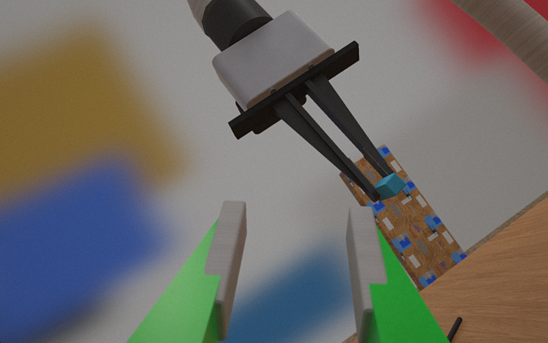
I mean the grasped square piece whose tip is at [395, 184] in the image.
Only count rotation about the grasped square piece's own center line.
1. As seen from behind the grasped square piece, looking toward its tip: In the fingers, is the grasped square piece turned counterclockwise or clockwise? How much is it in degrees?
12° clockwise
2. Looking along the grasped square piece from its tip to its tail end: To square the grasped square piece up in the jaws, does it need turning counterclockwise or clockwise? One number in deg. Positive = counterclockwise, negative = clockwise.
-12
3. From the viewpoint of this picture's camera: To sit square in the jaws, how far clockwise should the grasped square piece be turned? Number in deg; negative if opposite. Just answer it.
+12
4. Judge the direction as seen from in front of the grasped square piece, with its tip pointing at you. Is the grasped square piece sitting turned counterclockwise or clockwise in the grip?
counterclockwise
